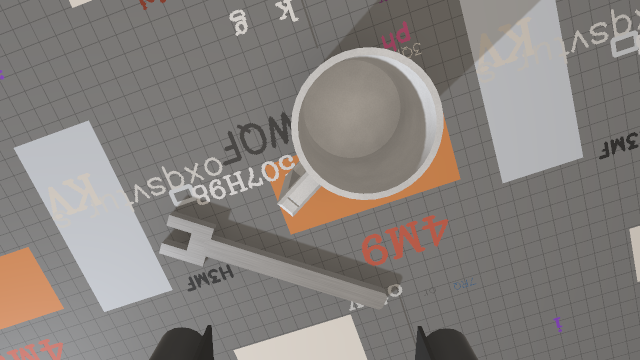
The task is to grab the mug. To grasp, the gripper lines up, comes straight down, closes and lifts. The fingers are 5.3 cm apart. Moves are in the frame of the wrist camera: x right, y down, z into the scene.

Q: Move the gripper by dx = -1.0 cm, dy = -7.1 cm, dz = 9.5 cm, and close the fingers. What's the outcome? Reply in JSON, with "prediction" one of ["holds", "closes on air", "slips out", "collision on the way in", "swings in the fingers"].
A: {"prediction": "closes on air"}

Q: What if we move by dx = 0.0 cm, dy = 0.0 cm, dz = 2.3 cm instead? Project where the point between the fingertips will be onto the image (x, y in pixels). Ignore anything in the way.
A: (315, 325)
